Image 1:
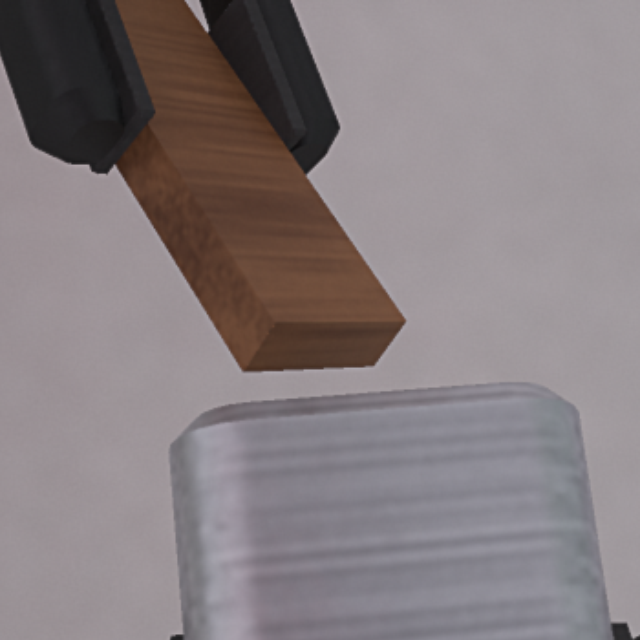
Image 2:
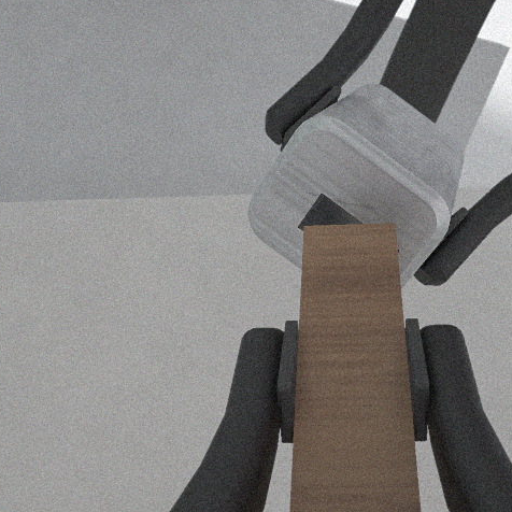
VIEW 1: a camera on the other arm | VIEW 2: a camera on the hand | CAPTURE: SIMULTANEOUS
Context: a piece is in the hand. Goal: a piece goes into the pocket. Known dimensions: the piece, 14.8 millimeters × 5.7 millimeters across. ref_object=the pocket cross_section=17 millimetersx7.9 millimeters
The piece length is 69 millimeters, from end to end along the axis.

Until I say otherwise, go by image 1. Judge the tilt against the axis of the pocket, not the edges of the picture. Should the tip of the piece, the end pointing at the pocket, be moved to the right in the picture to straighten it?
No
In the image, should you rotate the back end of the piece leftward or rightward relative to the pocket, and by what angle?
Rightward, 23°
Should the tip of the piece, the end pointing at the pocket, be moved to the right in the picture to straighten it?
No
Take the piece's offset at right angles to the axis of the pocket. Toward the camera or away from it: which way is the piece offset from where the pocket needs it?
Toward
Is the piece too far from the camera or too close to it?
Too close to the camera, by 3 mm.
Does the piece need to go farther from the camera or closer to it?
Farther from the camera, by 3 mm.
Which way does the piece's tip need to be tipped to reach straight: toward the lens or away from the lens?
Away from the lens, by 12°.
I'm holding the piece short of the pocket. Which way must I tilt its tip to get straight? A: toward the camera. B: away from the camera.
B
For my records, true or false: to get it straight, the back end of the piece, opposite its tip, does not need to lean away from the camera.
True
